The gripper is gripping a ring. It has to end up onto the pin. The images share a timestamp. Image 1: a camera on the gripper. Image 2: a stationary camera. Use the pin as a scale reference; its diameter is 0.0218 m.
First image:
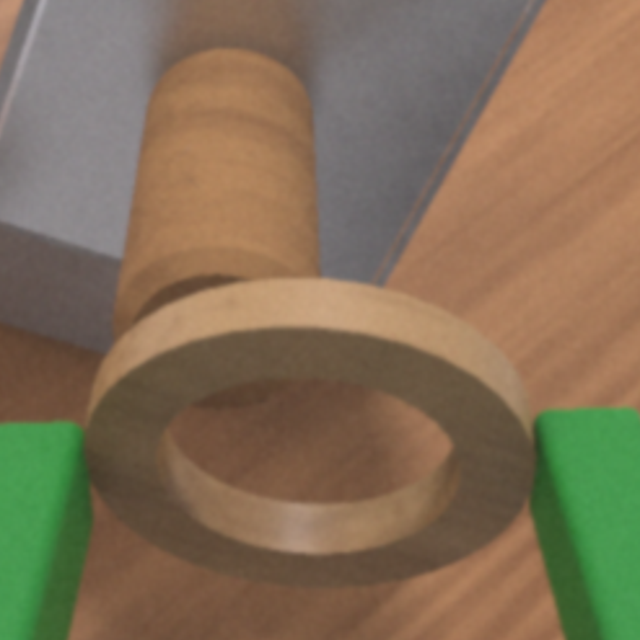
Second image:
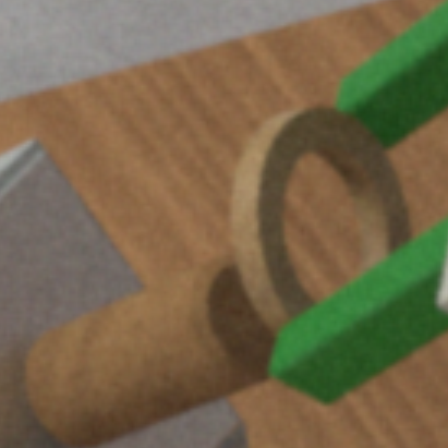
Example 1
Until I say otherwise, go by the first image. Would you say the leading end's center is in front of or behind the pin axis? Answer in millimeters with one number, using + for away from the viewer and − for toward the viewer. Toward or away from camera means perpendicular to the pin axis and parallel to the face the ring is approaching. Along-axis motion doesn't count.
-3.2
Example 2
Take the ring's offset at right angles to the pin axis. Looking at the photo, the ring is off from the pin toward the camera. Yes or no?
Yes
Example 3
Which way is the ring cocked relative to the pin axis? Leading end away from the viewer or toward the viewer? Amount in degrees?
Toward, 11°
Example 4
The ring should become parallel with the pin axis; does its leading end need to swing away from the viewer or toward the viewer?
Away
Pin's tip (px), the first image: [217, 343]
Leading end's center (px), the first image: [310, 422]
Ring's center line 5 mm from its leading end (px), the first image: [307, 468]
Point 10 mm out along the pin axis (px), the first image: [213, 409]
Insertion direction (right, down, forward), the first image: [-0.01, -0.56, 0.83]
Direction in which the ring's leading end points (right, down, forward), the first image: [0.06, -0.70, 0.71]
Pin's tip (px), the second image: [247, 316]
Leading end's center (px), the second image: [310, 234]
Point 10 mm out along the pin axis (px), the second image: [289, 299]
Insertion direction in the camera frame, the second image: [-0.66, 0.31, 0.68]
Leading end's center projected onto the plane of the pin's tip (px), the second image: [247, 261]
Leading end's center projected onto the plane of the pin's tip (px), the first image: [307, 320]
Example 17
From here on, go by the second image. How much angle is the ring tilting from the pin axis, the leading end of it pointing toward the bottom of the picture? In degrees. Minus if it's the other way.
-11
